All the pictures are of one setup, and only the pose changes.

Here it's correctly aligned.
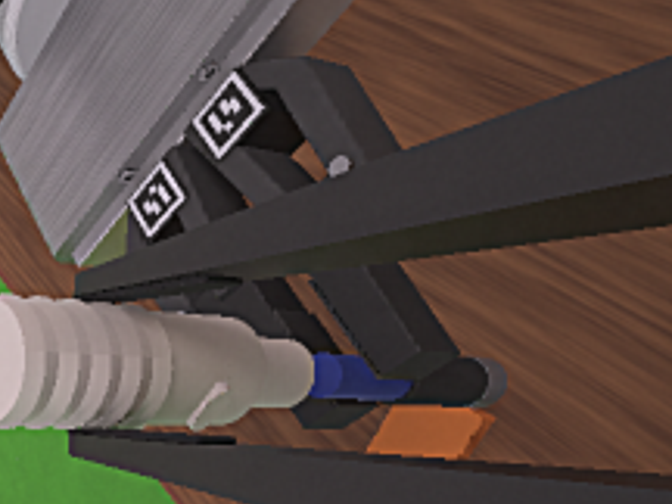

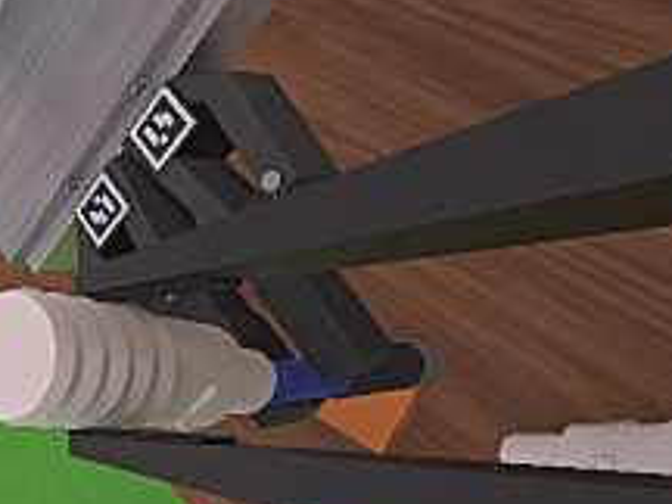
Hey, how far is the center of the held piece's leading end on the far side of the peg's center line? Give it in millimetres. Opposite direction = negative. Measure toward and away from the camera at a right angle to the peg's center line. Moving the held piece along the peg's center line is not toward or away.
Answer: -1
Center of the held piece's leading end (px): [243, 381]
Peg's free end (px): [270, 383]

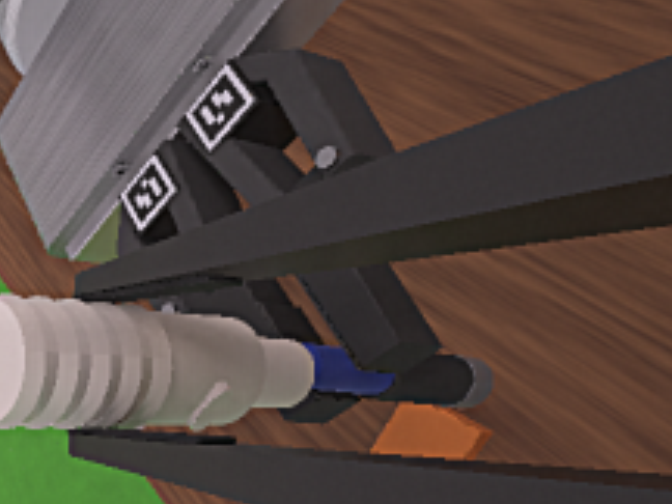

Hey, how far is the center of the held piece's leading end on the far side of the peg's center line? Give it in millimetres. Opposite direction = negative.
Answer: -1
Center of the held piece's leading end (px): [282, 374]
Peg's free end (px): [300, 365]
